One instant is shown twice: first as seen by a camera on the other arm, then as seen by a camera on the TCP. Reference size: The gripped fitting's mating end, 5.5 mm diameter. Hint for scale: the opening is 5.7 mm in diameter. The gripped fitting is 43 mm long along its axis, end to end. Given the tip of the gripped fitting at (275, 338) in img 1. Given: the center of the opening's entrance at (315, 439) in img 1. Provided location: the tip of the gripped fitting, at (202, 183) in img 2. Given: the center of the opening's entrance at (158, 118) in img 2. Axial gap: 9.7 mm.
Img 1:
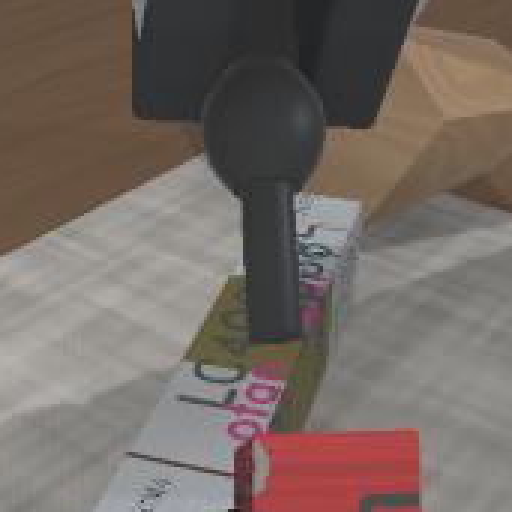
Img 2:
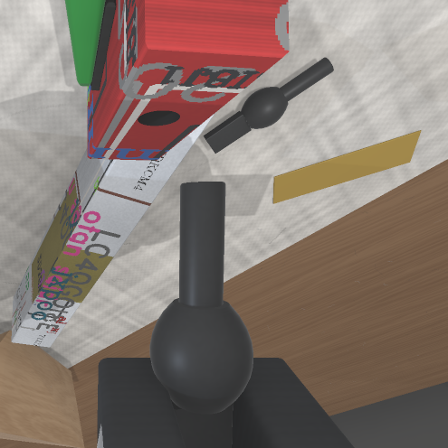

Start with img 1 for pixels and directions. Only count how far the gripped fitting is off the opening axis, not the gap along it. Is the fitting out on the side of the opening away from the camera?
No

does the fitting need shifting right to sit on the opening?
yes

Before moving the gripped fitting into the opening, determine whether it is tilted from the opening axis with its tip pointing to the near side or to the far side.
Near side

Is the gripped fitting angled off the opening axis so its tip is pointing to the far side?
No

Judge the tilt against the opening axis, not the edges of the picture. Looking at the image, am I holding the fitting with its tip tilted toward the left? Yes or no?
No

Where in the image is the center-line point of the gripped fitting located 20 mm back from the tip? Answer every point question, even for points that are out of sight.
(264, 147)

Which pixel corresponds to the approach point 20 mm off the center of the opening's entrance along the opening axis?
(311, 242)

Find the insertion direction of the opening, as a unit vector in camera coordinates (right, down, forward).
[0.00, 0.94, -0.35]

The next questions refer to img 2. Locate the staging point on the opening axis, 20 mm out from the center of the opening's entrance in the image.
(159, 264)

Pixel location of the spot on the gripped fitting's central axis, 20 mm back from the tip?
(200, 336)

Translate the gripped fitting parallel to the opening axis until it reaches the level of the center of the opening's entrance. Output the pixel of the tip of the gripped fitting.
(201, 107)

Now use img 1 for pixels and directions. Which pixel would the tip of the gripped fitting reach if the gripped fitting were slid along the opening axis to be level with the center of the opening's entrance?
(276, 438)

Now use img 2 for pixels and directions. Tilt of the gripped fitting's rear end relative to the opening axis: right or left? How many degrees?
1° left

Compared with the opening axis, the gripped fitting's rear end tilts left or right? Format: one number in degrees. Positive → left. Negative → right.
1

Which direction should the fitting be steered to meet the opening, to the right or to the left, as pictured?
It should be steered to the left.
